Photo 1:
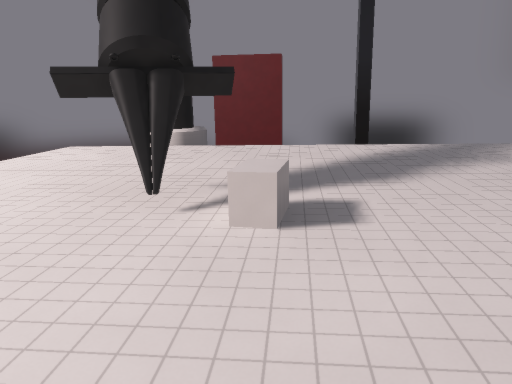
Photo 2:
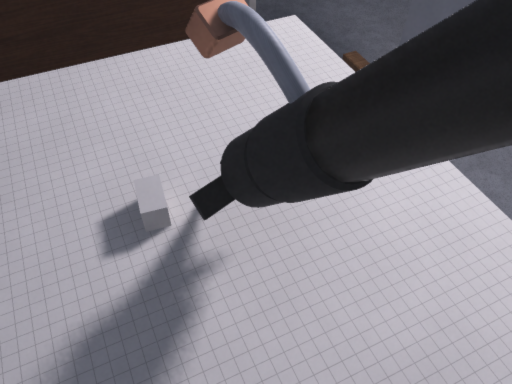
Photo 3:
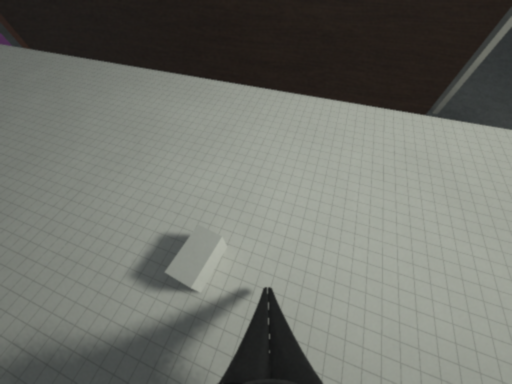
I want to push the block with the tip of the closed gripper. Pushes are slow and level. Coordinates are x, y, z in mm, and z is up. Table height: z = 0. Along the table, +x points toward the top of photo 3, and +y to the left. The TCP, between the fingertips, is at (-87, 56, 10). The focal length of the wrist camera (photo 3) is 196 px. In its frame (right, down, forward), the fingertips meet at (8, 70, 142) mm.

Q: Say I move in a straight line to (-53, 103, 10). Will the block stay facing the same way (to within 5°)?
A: No

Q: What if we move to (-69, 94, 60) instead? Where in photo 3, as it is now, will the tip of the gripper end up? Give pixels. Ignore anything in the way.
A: (201, 243)

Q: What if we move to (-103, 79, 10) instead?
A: (234, 315)

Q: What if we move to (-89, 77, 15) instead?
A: (238, 291)
